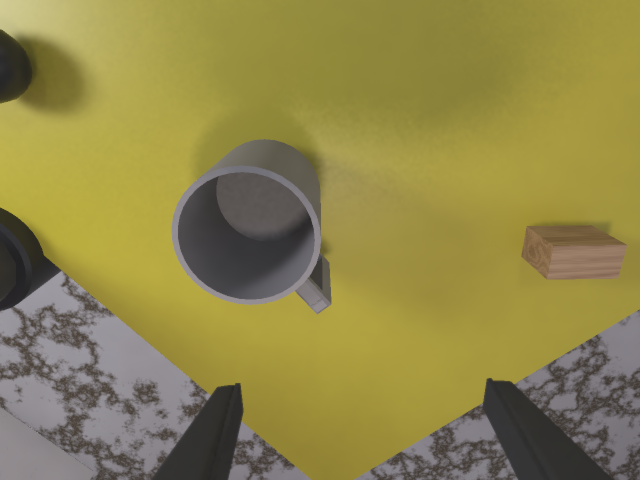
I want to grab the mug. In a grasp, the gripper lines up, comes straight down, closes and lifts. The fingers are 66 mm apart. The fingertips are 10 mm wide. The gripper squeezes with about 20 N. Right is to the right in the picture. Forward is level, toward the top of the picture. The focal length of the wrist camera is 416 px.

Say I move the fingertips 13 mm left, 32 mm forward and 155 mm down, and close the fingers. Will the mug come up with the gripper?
No.

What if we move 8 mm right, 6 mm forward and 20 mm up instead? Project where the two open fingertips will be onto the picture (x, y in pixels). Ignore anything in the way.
(259, 440) and (555, 435)

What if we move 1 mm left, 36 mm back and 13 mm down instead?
(253, 454) and (450, 450)

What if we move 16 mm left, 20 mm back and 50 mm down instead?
(228, 346) and (392, 343)
